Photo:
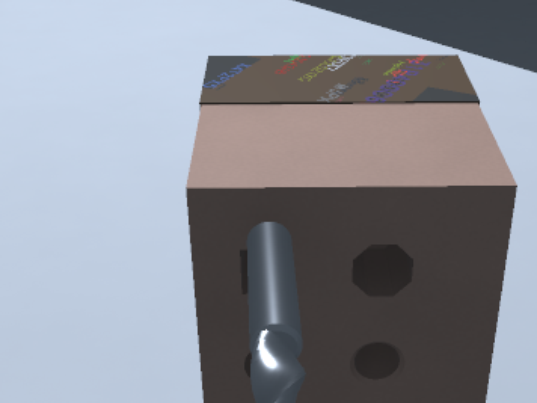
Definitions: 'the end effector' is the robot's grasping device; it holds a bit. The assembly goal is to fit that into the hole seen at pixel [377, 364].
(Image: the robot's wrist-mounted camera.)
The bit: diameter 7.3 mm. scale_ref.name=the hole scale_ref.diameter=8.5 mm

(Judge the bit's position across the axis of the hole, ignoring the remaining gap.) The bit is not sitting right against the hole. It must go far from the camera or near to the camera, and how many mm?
Far from the camera, by 30.4 mm.

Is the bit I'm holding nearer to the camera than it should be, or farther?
It's nearer than it should be.

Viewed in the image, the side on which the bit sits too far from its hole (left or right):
Left

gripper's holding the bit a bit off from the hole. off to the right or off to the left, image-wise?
to the left

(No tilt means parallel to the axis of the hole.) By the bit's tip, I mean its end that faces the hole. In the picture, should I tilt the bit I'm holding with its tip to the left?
No
